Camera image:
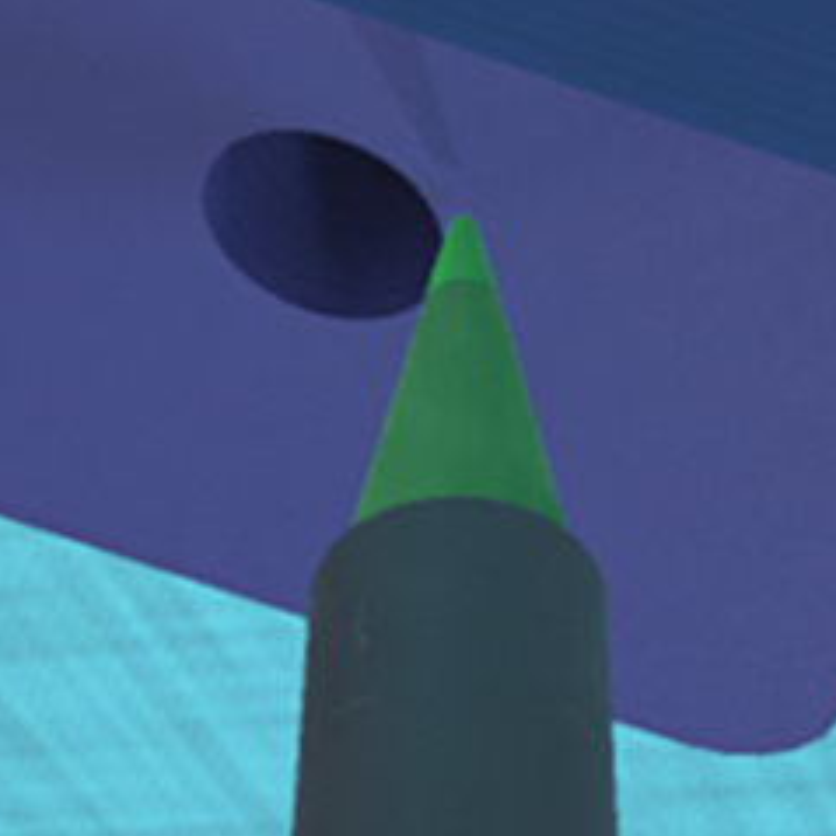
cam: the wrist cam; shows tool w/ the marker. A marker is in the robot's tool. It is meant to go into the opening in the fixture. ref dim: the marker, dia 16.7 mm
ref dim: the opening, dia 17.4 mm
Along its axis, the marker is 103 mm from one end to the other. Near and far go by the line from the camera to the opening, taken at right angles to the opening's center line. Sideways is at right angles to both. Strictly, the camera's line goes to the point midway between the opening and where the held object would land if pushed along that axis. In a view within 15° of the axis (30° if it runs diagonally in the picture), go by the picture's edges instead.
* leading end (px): (463, 225)
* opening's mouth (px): (323, 228)
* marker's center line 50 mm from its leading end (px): (456, 779)
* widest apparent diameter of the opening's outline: 257 px
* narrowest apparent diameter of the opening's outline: 173 px
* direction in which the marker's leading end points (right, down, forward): [-0.04, -0.67, 0.74]
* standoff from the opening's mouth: 2 mm
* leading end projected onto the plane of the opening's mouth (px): (473, 201)
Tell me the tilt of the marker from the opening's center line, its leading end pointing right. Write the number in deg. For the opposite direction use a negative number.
-11.5
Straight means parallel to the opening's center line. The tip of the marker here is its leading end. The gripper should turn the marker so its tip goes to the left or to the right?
So the tip goes to the right.
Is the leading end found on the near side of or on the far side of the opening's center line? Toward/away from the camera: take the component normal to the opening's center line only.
near side
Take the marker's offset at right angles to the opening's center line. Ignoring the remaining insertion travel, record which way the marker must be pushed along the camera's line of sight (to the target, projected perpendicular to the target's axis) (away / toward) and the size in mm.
Away, 8 mm
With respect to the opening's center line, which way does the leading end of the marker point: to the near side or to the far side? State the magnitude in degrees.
far side, 13.3 degrees
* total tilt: 17.5 degrees
